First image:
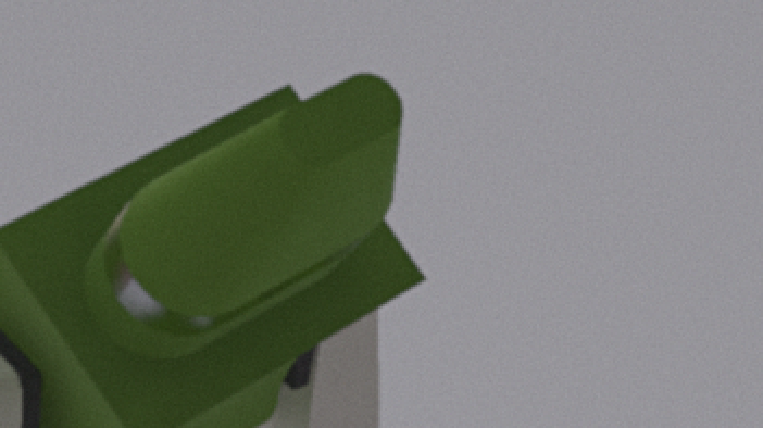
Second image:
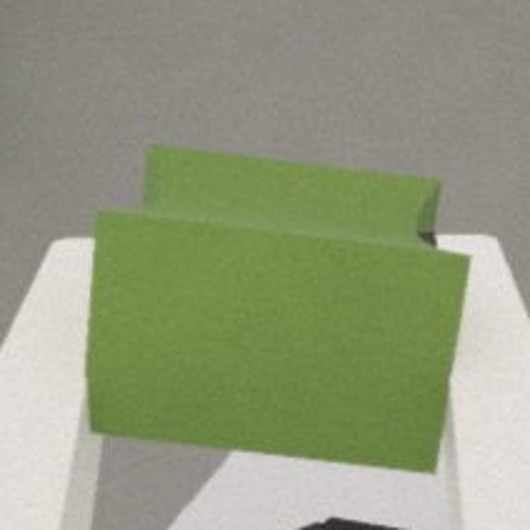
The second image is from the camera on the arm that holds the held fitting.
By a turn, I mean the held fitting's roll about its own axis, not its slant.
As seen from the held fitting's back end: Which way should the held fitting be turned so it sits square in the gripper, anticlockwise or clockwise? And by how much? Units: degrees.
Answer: Anticlockwise, 8°
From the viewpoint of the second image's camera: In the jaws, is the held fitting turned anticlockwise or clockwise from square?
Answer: Clockwise
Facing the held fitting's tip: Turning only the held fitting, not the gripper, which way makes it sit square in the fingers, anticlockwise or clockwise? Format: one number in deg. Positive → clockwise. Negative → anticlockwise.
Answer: +8
